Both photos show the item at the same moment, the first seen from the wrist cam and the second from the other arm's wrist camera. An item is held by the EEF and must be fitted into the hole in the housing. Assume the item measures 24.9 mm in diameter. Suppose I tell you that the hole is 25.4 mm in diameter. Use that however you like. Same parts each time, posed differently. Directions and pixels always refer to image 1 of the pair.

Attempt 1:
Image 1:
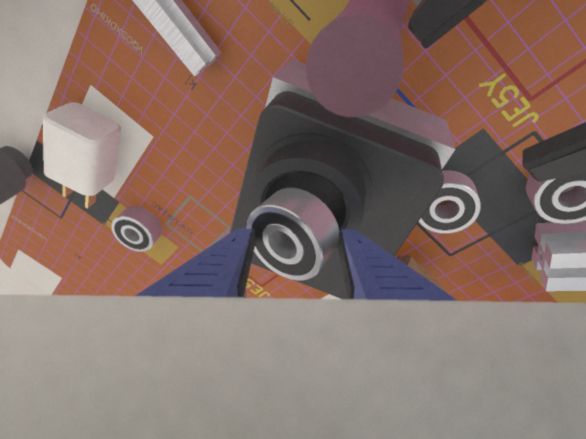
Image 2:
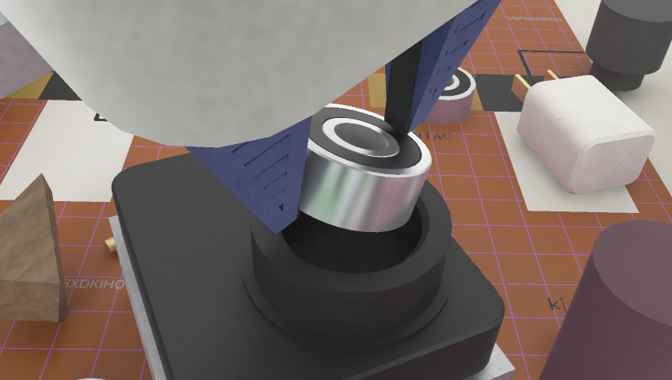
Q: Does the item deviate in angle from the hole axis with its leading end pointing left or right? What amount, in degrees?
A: Right, 17 degrees

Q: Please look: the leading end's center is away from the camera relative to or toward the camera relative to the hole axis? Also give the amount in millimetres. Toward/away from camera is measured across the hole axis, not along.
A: Away, 2.1 mm

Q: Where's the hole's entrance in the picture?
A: [303, 211]

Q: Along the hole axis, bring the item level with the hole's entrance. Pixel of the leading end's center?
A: [304, 216]

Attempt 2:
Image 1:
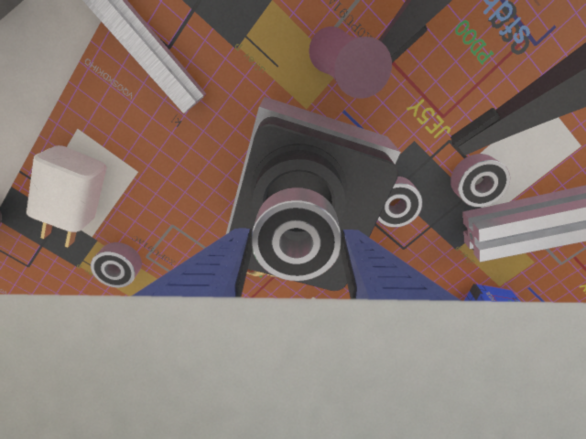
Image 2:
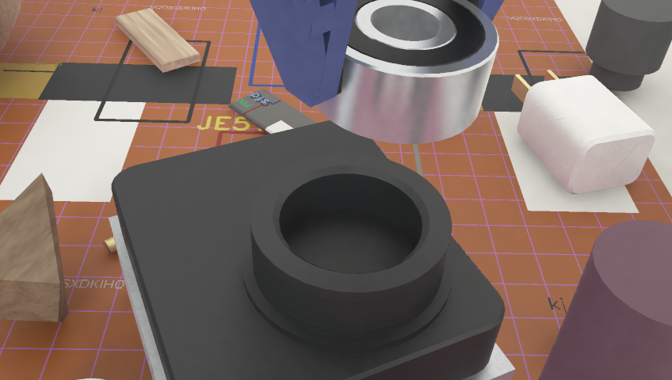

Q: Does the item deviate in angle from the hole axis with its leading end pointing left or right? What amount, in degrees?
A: Right, 1 degree

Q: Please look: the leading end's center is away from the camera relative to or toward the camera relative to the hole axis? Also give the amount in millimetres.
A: Toward, 5.8 mm

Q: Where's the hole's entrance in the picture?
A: [298, 204]

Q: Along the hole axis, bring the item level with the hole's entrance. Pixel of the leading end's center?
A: [297, 190]

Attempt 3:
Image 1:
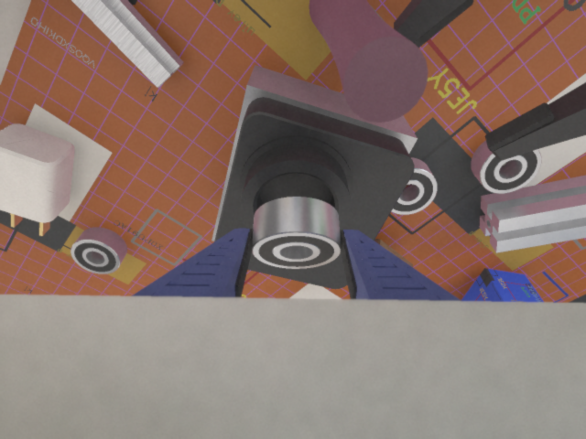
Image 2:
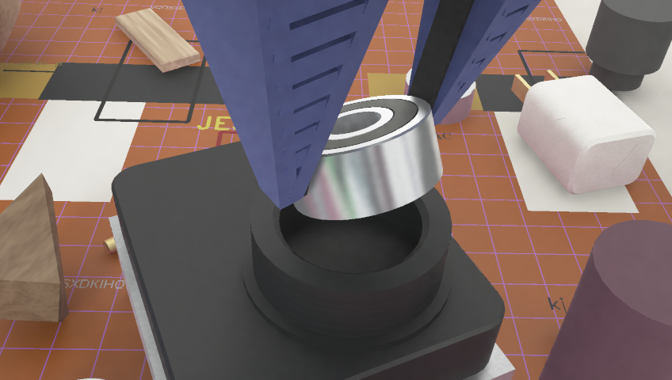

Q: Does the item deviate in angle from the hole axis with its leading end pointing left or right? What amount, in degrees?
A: Left, 1 degree

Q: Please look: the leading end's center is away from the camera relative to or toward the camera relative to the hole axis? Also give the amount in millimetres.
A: Toward, 3.3 mm

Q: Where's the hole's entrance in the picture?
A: [295, 209]

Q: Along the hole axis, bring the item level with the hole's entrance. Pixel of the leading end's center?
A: [296, 201]
